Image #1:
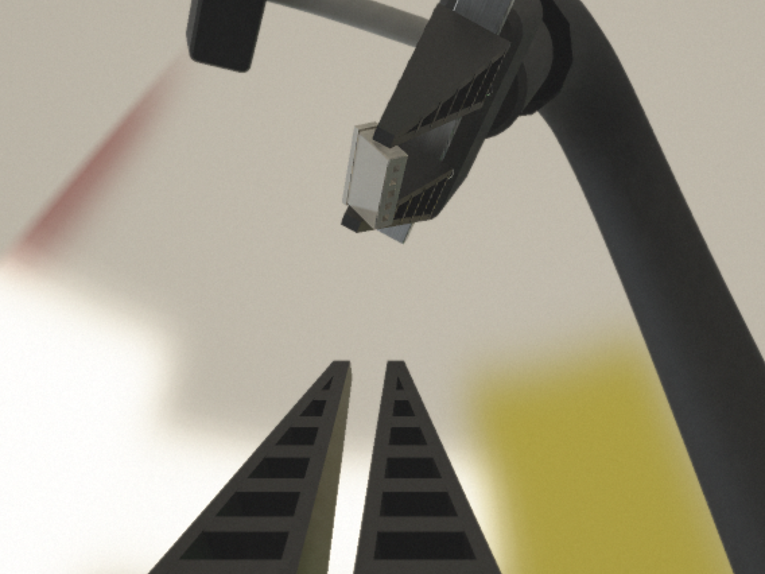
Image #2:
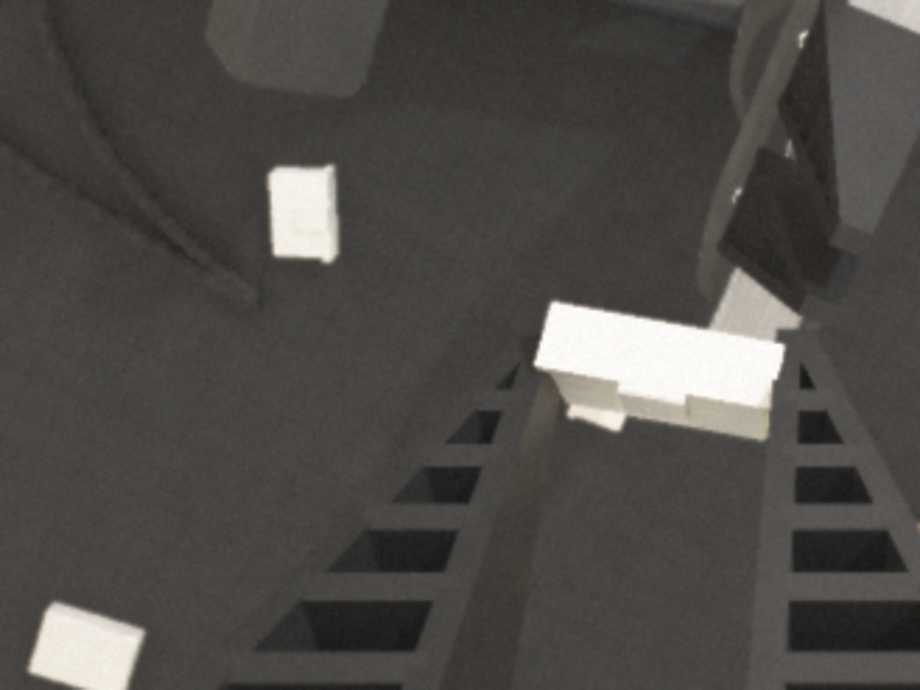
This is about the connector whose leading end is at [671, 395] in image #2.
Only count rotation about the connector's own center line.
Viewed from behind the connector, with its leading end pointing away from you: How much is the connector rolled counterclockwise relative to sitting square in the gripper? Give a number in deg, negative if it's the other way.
-10.2
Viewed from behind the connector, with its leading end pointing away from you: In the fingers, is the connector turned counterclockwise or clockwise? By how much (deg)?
10.2° clockwise
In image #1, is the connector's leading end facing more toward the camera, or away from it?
toward
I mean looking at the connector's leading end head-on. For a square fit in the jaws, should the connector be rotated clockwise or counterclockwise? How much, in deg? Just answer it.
10.2° clockwise
